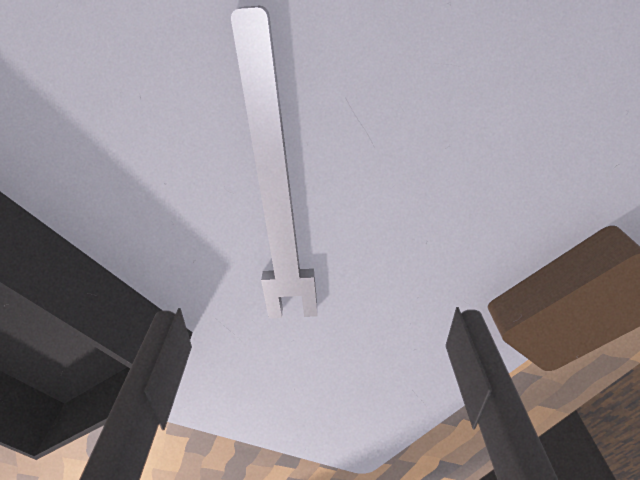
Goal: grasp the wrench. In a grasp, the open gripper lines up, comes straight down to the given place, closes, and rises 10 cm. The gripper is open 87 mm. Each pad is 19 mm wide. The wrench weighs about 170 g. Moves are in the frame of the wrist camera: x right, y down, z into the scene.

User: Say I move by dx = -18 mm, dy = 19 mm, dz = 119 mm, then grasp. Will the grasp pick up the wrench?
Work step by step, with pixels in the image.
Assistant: Open fingertips: [222, 315] and [359, 314]
Their height above the table: 4 mm
Way in: clear.
The fingers overlap it by 4 mm from their tips.
Width at the pads: 30 mm
Once gripped, the pads press on it head-on.
Weight: about 170 g
Center of mass: [278, 210], 73 mm horizontally from the middle of where it's gripped
The pads can hold that.
Answer: Yes

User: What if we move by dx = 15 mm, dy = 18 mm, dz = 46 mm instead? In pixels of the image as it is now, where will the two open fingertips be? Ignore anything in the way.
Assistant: [255, 344] and [448, 343]

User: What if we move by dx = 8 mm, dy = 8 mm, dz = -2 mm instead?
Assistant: [208, 355] and [476, 354]
